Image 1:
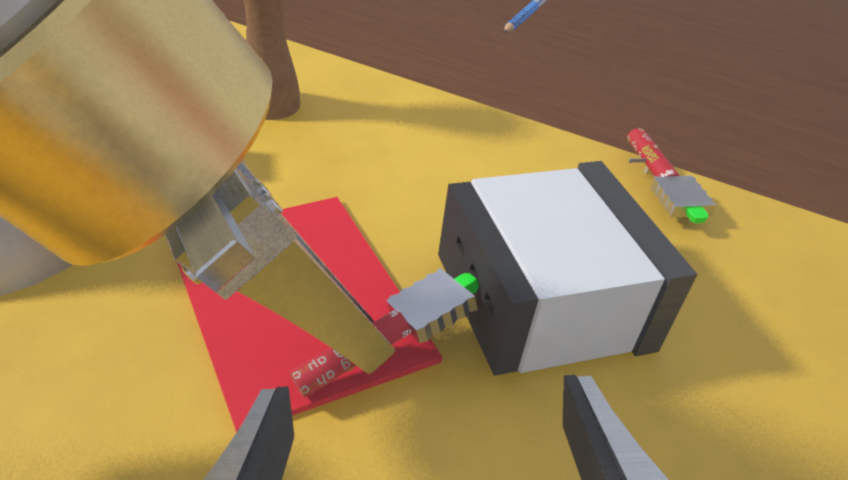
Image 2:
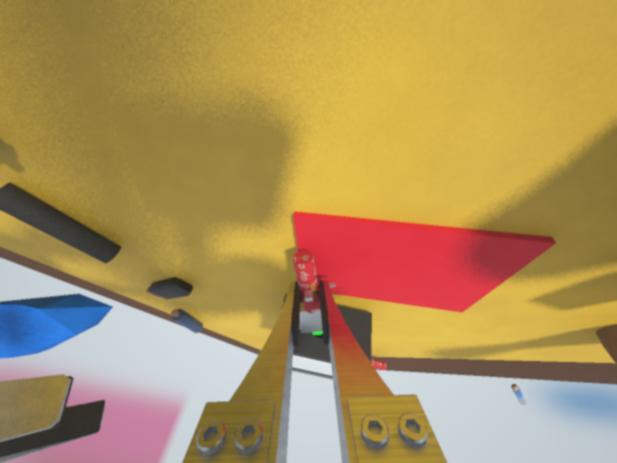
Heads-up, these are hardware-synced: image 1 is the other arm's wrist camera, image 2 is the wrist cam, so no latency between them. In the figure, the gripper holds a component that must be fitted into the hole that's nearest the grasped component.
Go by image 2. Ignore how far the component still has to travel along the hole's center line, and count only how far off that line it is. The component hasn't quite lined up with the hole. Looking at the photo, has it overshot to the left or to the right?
It has overshot to the left.
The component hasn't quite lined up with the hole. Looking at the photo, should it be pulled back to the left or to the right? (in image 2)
It should be pulled back to the right.
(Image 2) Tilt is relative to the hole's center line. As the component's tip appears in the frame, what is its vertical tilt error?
Tip tilted down
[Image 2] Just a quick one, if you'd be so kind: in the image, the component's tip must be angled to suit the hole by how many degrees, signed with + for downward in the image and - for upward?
-14°
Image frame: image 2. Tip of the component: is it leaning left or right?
Right.
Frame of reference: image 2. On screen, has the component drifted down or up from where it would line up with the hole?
Up
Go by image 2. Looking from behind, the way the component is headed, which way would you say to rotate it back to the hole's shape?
Clockwise.
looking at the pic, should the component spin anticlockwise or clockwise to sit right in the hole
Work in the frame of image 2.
clockwise
